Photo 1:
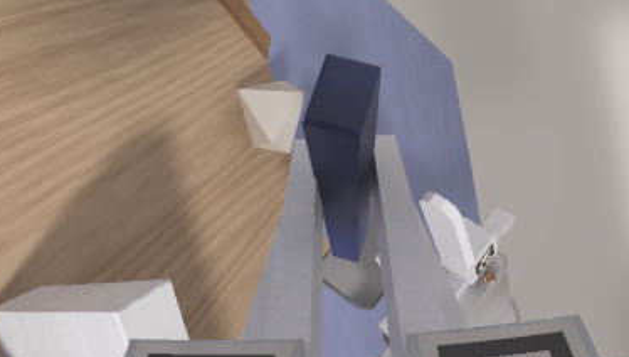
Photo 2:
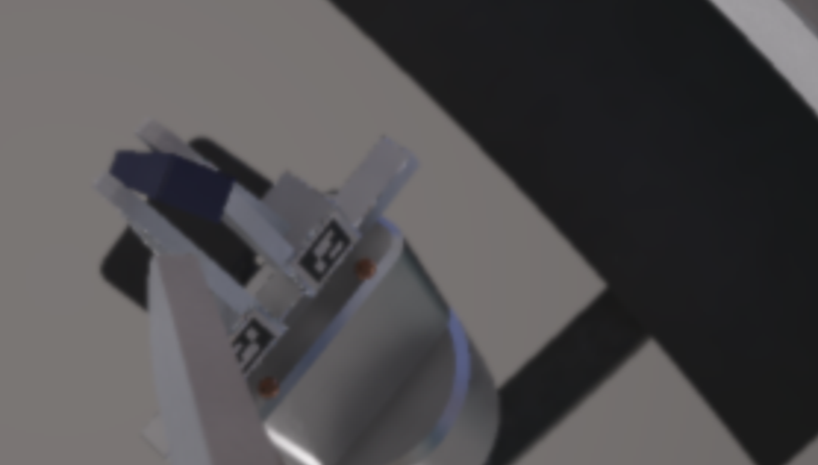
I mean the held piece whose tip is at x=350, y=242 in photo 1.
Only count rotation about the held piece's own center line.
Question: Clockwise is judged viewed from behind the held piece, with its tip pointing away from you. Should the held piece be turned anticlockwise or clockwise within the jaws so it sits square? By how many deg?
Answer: anticlockwise, 19.0°
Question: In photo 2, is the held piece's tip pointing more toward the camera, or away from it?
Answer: toward
